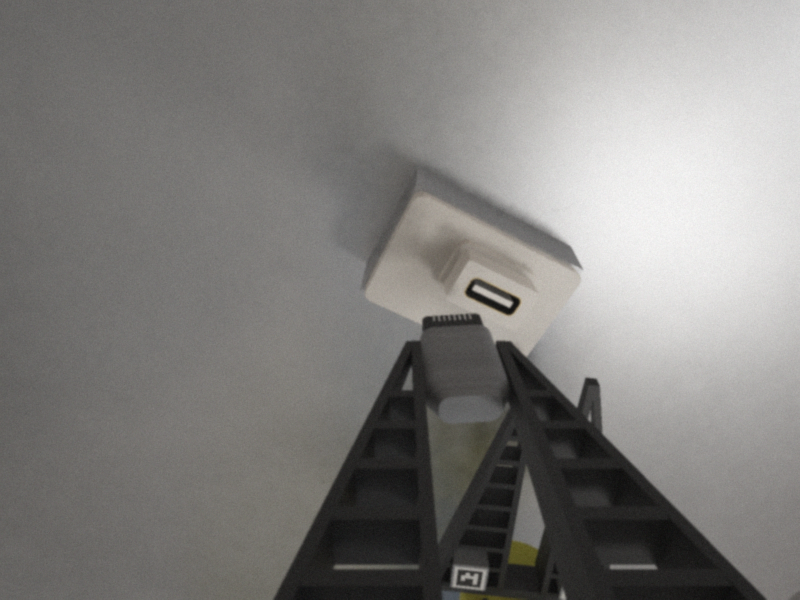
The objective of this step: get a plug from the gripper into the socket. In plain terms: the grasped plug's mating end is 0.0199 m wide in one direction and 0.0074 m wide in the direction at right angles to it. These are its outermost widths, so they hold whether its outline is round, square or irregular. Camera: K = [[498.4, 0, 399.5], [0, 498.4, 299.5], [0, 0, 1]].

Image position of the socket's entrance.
(493, 297)

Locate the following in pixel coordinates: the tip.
(451, 323)

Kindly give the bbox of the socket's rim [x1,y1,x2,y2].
[465, 278, 520, 315]

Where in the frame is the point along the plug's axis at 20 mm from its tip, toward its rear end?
(458, 356)

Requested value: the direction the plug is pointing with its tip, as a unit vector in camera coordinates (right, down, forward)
[-0.02, -0.46, 0.89]

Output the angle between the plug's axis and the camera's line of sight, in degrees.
31

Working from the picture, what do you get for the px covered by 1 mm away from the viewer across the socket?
2.5

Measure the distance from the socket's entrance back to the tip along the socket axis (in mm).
15

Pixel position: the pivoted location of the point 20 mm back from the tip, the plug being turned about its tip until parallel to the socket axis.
(456, 355)

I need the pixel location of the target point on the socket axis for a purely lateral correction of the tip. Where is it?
(499, 316)

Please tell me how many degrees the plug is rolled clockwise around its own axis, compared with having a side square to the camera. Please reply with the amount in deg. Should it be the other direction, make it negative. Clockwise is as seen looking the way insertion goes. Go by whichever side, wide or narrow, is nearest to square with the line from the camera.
11

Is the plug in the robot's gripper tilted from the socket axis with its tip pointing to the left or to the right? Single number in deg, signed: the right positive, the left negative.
-2

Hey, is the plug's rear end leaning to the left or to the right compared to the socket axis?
right

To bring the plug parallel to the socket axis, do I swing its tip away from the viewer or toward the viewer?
away

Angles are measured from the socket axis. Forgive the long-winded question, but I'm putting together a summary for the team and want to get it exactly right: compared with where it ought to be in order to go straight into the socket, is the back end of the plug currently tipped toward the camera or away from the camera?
Away

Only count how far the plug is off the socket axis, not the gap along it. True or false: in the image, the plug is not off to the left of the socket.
False

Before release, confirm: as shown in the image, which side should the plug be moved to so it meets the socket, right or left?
Right

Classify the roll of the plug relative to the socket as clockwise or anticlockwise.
anticlockwise
